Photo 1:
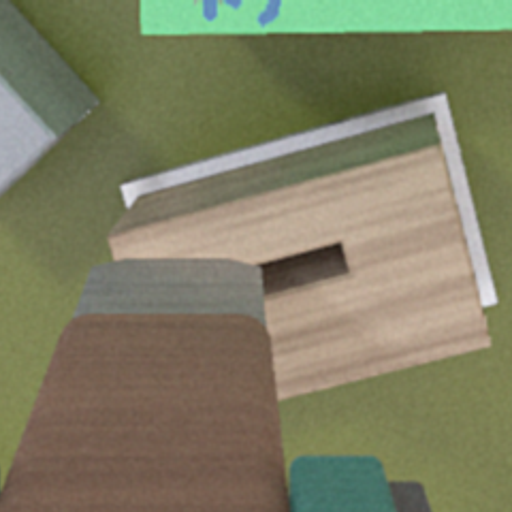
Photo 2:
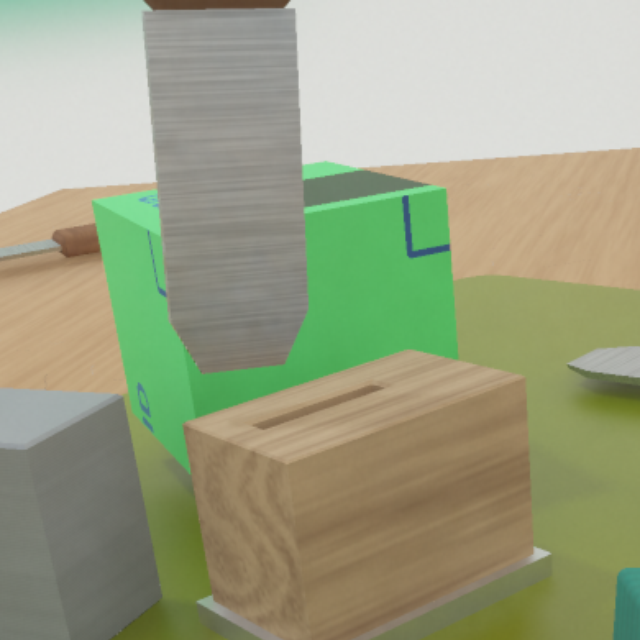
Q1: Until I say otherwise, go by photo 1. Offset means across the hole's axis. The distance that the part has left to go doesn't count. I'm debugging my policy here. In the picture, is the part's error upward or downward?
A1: Upward
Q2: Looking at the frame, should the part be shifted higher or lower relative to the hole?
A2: Lower
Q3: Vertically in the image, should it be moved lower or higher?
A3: Lower
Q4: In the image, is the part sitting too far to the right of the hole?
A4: No
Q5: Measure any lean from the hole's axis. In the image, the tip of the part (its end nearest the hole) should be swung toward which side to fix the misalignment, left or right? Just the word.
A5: right
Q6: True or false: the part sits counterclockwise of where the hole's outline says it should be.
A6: False.
